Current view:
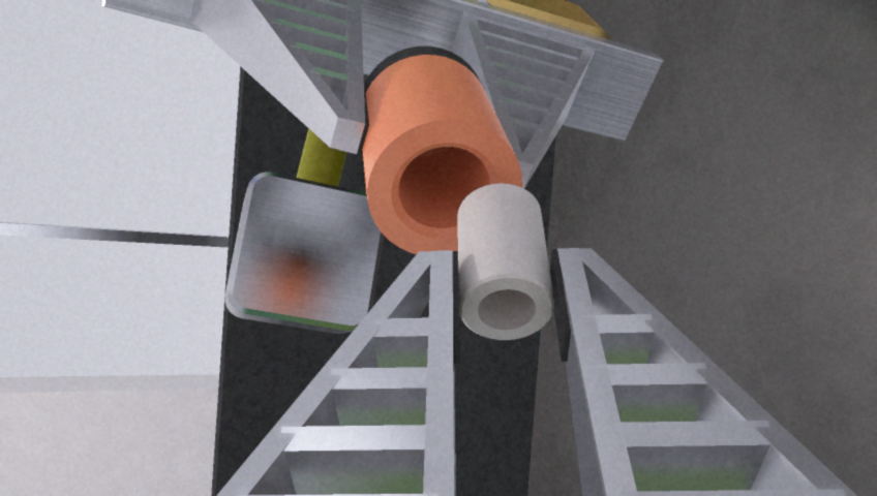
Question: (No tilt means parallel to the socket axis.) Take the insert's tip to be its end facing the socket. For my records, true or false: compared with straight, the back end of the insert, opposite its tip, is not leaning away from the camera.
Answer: False

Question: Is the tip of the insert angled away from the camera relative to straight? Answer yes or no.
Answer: no

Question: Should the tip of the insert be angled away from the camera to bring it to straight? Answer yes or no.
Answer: yes

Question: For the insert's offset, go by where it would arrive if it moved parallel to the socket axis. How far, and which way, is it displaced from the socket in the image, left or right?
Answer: 6.2 mm right

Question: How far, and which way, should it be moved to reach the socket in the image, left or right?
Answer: 6.2 mm left

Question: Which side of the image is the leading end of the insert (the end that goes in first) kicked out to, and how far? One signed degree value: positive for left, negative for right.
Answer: -10°

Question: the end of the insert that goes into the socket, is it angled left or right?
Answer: right

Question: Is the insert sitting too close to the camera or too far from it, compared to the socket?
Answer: Too far

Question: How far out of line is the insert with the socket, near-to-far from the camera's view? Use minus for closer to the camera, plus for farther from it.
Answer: +4.0 mm

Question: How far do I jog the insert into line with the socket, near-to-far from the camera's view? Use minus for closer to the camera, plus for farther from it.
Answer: -4.0 mm
